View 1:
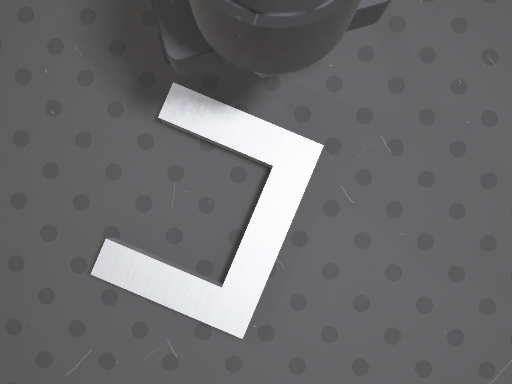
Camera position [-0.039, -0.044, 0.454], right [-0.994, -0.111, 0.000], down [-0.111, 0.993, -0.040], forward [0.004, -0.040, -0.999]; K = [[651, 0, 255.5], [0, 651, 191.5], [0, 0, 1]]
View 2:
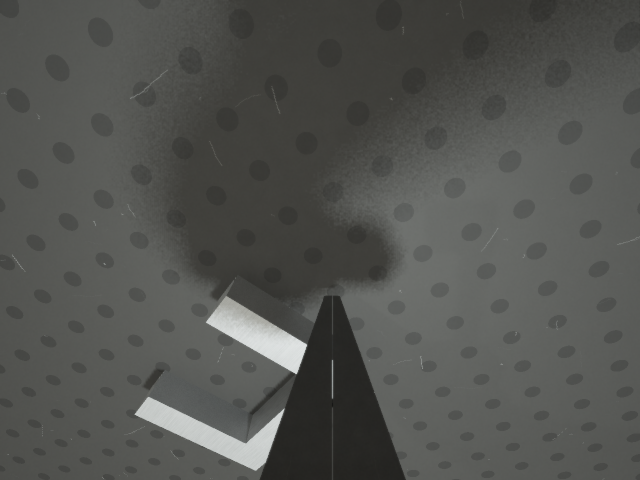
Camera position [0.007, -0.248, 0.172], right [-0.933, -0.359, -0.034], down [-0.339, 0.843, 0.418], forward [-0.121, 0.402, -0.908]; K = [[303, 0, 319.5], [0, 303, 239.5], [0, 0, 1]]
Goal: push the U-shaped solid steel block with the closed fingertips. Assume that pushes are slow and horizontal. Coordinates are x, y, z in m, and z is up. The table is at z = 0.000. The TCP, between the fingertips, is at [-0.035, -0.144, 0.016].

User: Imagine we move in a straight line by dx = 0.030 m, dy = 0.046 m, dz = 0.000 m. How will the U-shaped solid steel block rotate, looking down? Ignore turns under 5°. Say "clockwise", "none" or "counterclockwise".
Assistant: counterclockwise
